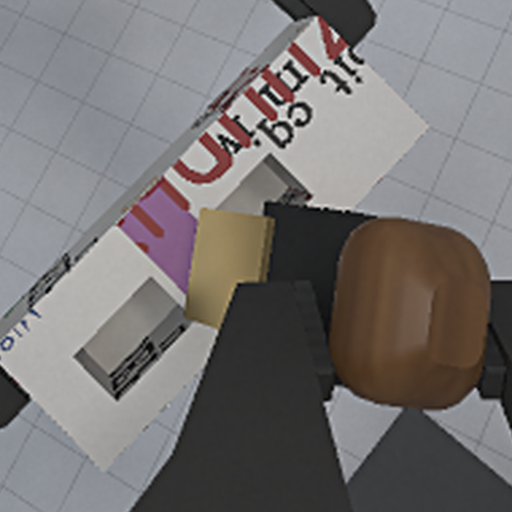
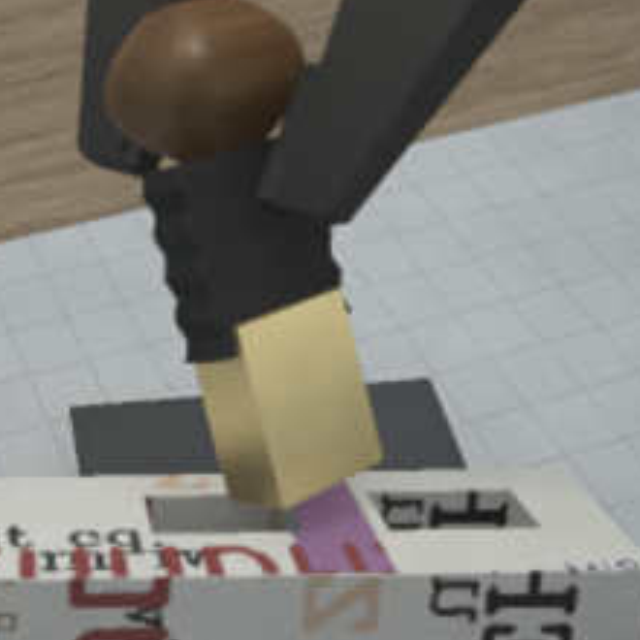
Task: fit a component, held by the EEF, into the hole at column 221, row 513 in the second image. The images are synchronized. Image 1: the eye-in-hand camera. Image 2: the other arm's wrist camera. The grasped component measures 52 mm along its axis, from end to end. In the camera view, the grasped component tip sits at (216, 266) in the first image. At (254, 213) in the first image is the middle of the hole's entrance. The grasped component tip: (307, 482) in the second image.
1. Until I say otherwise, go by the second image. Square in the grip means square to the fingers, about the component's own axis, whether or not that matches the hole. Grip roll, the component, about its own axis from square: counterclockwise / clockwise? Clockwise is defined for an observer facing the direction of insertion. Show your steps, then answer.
Across its tip, its midline runs from (259, 505) to (353, 460)
Square in the fingers, that would run from (269, 506) to (342, 460)
So it's rolled about 11° clockwise
=> Clockwise

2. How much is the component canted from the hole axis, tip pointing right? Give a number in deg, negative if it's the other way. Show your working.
Tip at (307, 482)
50 mm back along its center line: (191, 27)
If it were straight, that would be at (331, 7)
The difference has a component of 140.9 px left
At about 10.21 px/mm, that's 140.9 / 10.21 = 13.8 mm
Its tail end leans asin(13.8 / 50) = 16° that way, so its tip points right
=> 16

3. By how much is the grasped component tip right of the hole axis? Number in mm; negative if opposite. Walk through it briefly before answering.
Tip at (307, 482), hole at (221, 513)
Gap along the axis ≈ 3.2 mm
Pushed straight in, it lands at (305, 509)
Its miss has a component of 84.5 px right
Scale that way ≈ 9.51 px/mm
Offset = 84.5 / 9.51 = 8.9 mm
=> 8.9

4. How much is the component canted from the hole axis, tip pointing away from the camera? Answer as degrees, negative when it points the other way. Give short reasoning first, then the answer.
If it were straight, the component would be seen about 65° from end-on
It's seen about 74° from end-on
Its tail end leans 74 - 65 = 9° farther from the camera, so its tip points closer to the camera
=> -9

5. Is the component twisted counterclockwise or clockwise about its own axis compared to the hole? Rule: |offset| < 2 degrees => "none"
Counterclockwise

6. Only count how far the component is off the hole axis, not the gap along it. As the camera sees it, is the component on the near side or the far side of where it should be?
the far side

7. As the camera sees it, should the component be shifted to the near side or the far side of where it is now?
the near side
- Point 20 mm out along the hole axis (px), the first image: (283, 228)
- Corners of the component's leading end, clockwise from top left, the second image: (234, 503), (327, 459), (380, 462), (285, 508)
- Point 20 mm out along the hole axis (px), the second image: (226, 338)
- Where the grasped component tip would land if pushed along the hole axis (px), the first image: (213, 262)

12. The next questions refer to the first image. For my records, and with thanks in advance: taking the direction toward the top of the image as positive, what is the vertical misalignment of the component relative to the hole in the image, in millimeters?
-7.0 mm
